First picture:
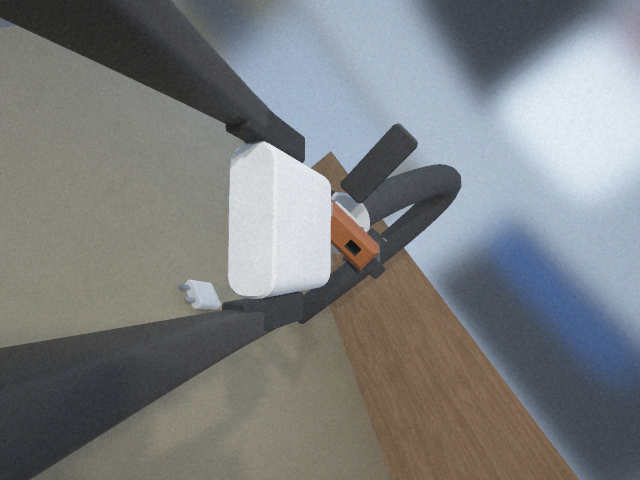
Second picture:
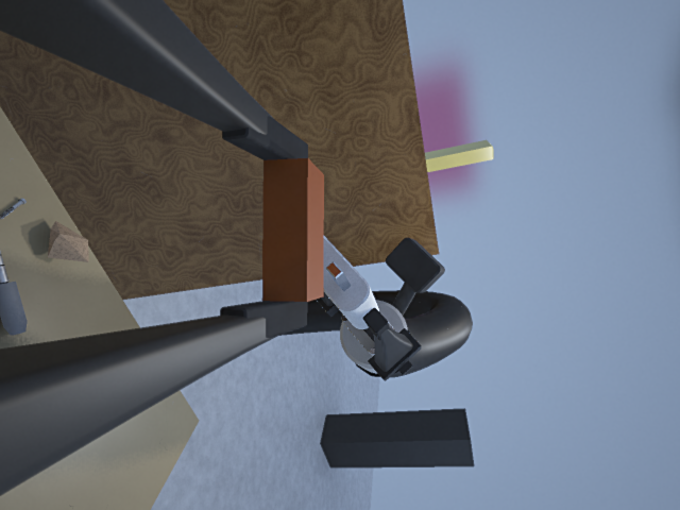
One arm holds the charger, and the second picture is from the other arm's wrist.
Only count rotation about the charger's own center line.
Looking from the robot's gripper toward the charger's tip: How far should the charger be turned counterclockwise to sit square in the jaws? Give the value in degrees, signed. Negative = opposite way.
0
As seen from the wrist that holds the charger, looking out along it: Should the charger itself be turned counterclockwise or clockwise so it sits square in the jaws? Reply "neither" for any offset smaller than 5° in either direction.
neither
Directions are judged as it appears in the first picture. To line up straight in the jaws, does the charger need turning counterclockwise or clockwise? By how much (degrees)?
0°
